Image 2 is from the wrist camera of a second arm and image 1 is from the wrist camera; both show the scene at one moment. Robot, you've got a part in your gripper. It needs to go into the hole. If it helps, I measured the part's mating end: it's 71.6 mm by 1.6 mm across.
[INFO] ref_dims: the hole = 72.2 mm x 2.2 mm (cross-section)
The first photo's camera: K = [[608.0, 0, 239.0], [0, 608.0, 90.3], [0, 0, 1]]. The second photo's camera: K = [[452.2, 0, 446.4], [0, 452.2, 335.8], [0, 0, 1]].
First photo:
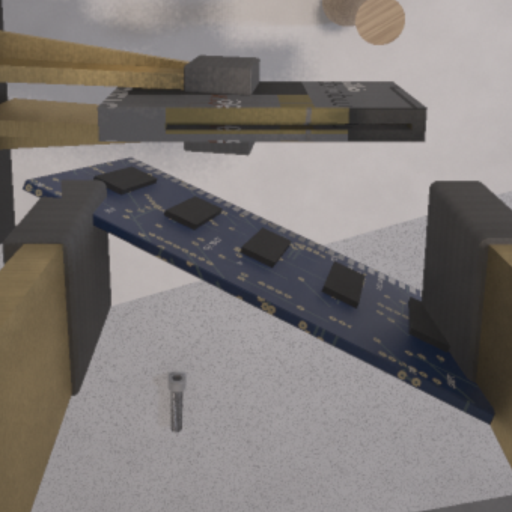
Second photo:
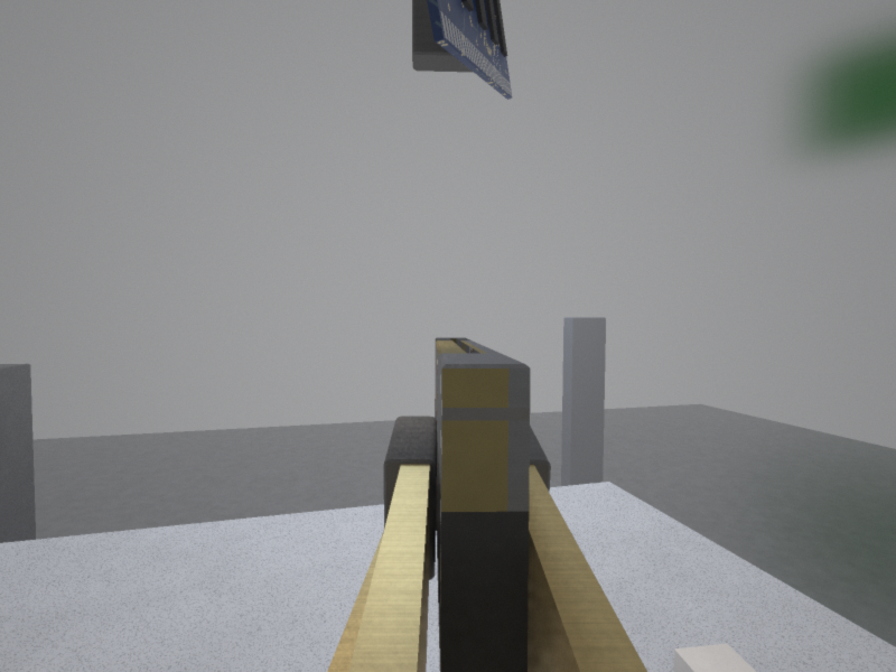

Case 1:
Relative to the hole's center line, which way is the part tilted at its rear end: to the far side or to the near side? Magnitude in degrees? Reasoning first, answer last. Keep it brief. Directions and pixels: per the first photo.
Leading end at (284, 231)
30 mm back along its center line: (247, 274)
If it were straight, that would be at (299, 319)
The difference has a component of 48.6 px to the near side
At about 6.08 px/mm, that's 48.6 / 6.08 = 8.0 mm
Its rear end leans asin(8.0 / 30) = 15° that way, so its leading end points to the far side
=> 15° to the near side
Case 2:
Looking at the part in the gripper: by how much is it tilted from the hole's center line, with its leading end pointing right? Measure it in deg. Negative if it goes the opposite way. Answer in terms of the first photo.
12
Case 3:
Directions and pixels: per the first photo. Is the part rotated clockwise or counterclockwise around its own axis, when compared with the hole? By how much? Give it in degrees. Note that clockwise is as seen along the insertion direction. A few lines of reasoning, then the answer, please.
Across its leading end, its midline runs from (136, 163) to (455, 311)
Matched to the hole, that would run from (125, 217) to (469, 248)
So it's rolled about 20° clockwise
=> 20° clockwise
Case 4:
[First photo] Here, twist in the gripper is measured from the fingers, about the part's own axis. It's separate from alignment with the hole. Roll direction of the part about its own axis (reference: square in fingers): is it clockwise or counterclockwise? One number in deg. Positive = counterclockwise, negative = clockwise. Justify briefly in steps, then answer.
Across its leading end, its midline runs from (136, 163) to (455, 311)
Square in the fingers, that would run from (125, 222) to (469, 243)
So it's rolled about 22° clockwise
=> -22
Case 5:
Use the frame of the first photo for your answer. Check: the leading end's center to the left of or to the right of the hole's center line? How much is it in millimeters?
6.4 mm left
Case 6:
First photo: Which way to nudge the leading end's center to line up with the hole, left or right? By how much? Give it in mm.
6.4 mm right
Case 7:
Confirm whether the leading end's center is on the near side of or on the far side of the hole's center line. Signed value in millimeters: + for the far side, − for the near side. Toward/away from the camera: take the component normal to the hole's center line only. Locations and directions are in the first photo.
3.7
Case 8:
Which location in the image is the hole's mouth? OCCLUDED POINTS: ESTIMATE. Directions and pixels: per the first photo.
(288, 126)
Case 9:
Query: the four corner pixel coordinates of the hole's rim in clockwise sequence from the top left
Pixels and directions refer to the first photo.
(167, 122), (409, 123), (408, 130), (167, 130)
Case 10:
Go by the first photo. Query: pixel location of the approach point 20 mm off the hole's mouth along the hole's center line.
(294, 147)
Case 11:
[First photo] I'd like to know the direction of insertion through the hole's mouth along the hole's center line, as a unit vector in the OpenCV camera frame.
[0.00, -0.21, 0.98]
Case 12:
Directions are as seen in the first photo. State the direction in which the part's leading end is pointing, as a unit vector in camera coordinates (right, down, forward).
[0.26, 0.01, 0.97]
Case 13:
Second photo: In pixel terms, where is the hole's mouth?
(459, 343)
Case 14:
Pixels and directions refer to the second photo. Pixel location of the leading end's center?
(485, 79)
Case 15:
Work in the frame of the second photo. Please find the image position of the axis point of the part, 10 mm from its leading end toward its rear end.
(477, 28)
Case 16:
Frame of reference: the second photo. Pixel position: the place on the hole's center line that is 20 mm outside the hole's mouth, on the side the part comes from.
(460, 259)
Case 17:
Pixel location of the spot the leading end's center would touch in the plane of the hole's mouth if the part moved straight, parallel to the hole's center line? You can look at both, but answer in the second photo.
(483, 344)
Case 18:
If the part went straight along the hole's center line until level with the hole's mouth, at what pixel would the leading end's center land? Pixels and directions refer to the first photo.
(269, 143)
